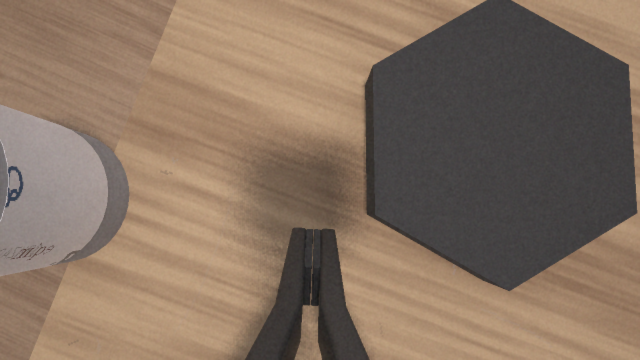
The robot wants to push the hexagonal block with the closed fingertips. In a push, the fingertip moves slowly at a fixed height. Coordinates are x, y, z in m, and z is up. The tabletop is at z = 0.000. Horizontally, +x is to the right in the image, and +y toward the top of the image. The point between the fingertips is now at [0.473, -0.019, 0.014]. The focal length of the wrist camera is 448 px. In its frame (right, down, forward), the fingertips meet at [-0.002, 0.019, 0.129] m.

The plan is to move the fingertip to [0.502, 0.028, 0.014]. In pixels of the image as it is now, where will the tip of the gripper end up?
[409, 86]

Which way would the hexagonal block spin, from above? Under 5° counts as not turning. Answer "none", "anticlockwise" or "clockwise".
clockwise

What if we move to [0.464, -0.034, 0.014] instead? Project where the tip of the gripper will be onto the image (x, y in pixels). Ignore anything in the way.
[280, 298]

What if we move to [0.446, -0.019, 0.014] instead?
[218, 247]

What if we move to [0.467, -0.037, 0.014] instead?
[290, 309]
